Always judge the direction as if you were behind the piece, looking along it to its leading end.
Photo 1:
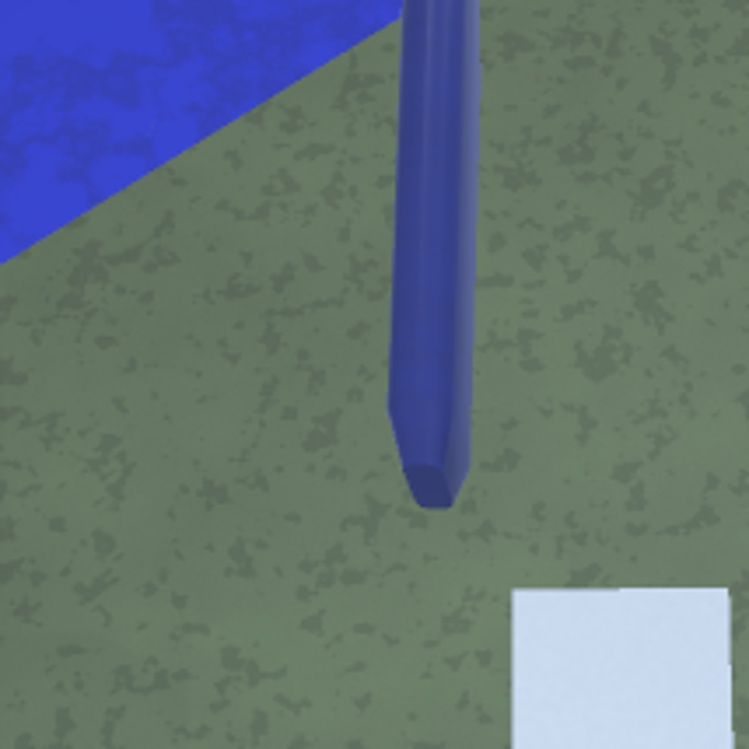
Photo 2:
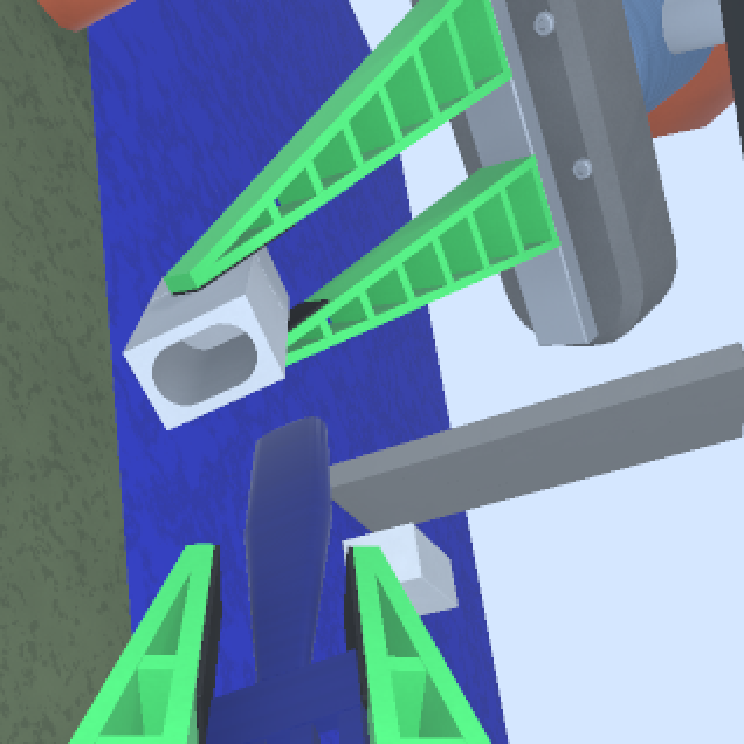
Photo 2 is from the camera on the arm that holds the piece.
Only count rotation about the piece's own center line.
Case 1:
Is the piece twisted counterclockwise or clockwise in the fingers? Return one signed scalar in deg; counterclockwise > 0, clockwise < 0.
+24.4
